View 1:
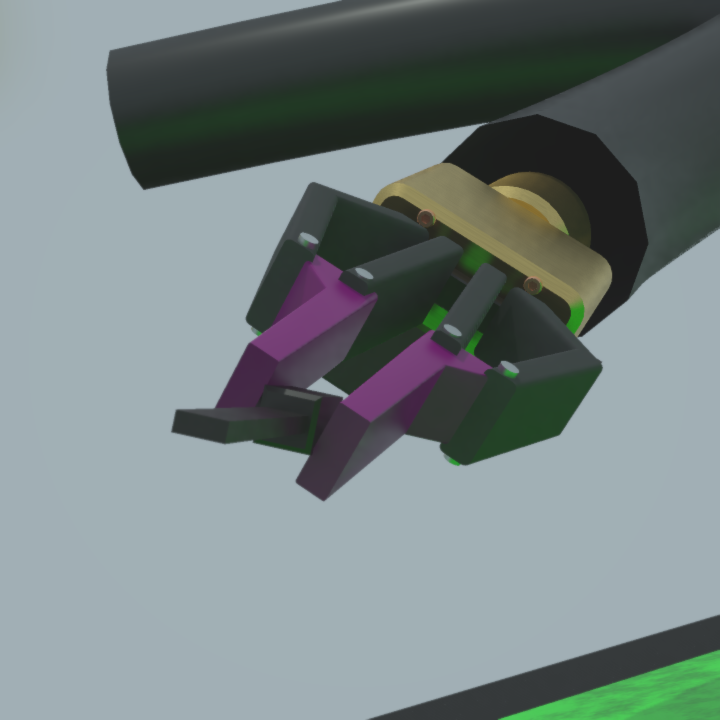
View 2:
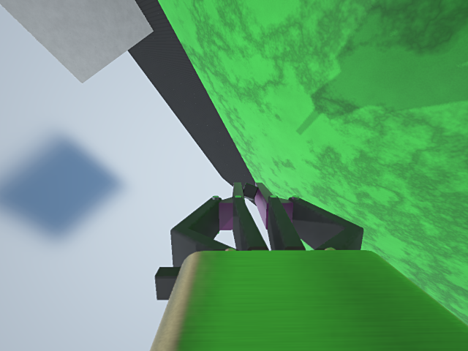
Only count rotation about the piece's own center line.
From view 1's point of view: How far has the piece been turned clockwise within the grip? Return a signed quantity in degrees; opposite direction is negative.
-21
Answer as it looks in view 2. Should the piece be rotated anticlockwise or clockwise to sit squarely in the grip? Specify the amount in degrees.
Anticlockwise, 21°
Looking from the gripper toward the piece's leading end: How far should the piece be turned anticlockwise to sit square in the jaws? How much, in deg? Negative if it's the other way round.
21
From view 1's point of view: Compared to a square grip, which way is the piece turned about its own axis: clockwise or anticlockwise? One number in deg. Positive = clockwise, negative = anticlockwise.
-21
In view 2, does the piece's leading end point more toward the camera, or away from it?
Away
